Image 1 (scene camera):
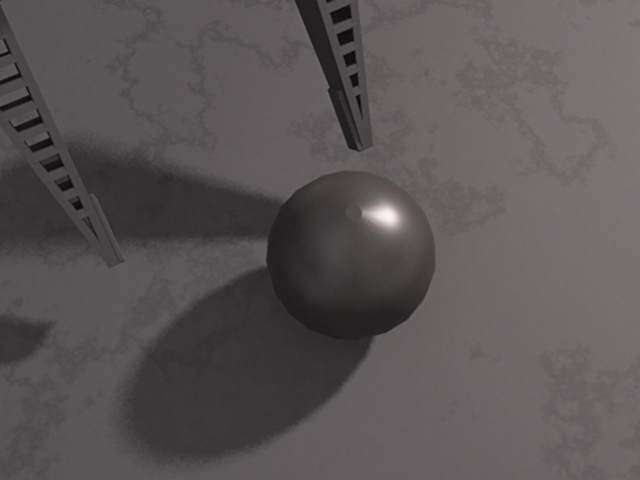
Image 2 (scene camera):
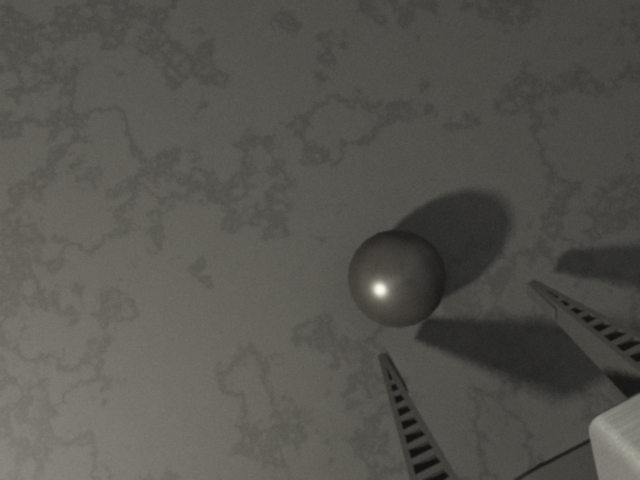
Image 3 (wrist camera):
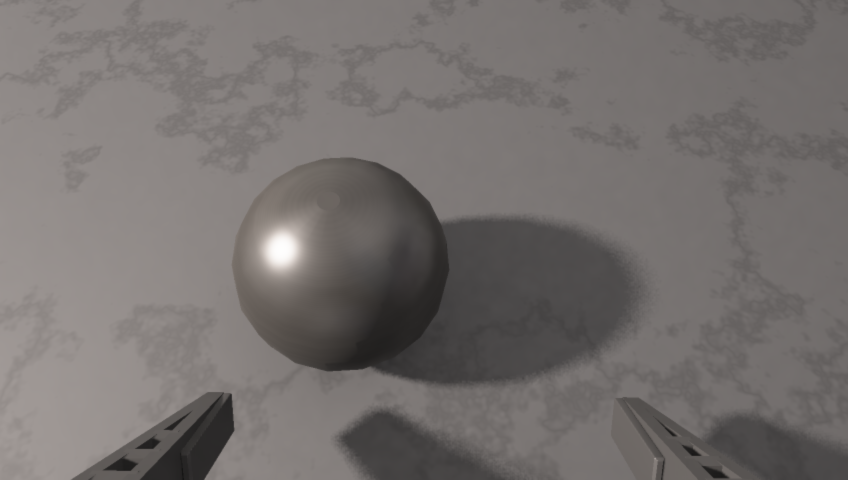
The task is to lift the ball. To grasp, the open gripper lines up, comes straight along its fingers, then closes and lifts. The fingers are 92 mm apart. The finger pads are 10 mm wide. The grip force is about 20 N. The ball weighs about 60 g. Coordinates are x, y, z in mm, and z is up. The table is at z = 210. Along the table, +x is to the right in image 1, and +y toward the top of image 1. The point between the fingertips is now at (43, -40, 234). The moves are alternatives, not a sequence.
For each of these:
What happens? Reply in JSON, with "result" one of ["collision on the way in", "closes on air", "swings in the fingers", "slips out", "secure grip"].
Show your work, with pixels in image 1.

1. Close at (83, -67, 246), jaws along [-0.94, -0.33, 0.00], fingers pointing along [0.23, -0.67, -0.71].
Open fingertips: (222, 295) and (481, 214)
Their height above the table: 36 mm
Way in: clear.
The fingers overlap it by 26 mm from their tips.
Width at the pads: 55 mm
Once gripped, the pads press on it about 10° from head-on.
Weight: about 60 g
Center of mass: (350, 255)
The pads can hold that.
Answer: {"result": "secure grip"}

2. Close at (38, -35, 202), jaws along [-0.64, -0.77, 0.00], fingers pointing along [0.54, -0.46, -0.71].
Open fingertips: (150, 317) and (311, 159)
Their height above the table: -8 mm
Way in: a finger hits the table at (110, 296).
Answer: {"result": "collision on the way in"}

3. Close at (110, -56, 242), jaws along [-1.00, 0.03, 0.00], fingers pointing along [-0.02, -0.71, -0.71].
Open fingertips: (300, 229) and (569, 236)
Their height above the table: 32 mm
Way in: a finger hits the ball at (298, 193).
Answer: {"result": "collision on the way in"}

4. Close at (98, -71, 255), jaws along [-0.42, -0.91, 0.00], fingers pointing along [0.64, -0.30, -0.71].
Open fingertips: (346, 375) and (456, 145)
Their height above the table: 45 mm
Way in: clear.
The fingers overlap it by 22 mm from their tips.
They meet a corner or a slope.
That's too steep for friction to hold.
Answer: {"result": "slips out"}

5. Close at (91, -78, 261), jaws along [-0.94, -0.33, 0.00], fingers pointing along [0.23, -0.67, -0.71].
Open fingertips: (242, 307) and (516, 221)
Their height above the table: 51 mm
Way in: clear.
The fingers overlap it by 15 mm from their tips.
They meet a corner or a slope.
That's too steep for friction to hold.
Answer: {"result": "slips out"}

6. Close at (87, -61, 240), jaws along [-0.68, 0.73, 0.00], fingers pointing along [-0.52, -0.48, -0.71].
Open fingertips: (275, 165) and (464, 340)
Their height above the table: 30 mm
Way in: clear.
The fingers overlap it by 24 mm from their tips.
Width at the pads: 55 mm
Once gripped, the pads press on it about 15° from head-on.
Weight: about 60 g
Center of mass: (350, 255)
The pads can hold that.
Answer: {"result": "secure grip"}

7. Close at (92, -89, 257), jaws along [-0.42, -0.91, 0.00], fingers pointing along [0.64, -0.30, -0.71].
Open fingertips: (325, 433) and (441, 189)
Their height above the table: 47 mm
Way in: clear.
The fingers overlap it by 21 mm from their tips.
They meet a corner or a slope.
That's too steep for friction to hold.
Answer: {"result": "slips out"}
